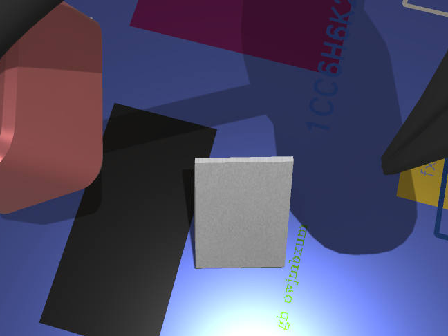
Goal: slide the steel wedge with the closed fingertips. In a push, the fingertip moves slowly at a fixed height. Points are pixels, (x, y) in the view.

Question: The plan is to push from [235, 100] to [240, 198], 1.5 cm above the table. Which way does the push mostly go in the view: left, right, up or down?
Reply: down

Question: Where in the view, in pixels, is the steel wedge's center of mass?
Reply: [239, 205]

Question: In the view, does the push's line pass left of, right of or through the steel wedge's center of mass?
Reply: Through it

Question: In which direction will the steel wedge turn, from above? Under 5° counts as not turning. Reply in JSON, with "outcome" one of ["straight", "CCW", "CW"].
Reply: {"outcome": "straight"}
